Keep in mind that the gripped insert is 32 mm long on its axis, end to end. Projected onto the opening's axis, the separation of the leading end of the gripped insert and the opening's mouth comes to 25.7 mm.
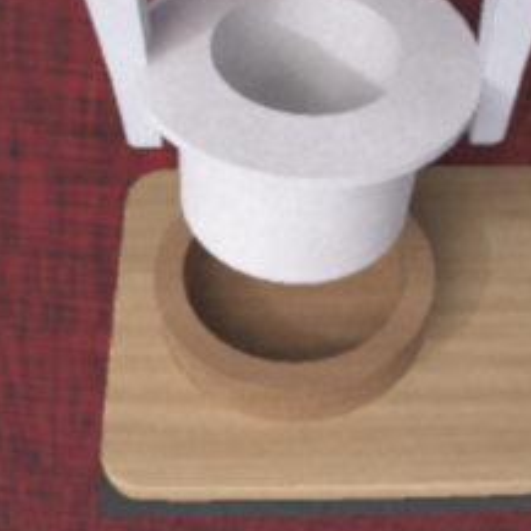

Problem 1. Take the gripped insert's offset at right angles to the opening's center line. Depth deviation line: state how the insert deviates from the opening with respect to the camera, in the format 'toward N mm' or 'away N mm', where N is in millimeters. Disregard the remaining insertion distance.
toward 3.5 mm
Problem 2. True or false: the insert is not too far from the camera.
True
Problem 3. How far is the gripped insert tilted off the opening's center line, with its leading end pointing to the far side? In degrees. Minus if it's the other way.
0
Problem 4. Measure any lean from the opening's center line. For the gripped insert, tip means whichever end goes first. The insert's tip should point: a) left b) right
b
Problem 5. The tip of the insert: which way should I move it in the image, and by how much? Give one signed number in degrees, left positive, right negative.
-4°
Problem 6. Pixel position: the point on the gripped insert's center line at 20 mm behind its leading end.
(302, 105)
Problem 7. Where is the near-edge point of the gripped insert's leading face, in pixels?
(295, 282)
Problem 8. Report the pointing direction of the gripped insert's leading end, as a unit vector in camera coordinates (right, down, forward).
[-0.02, 0.55, 0.83]
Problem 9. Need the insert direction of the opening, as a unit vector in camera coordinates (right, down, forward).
[0.04, 0.55, 0.83]
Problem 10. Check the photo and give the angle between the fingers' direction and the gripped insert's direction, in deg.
4
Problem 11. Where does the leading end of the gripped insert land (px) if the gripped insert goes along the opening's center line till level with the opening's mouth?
(295, 282)
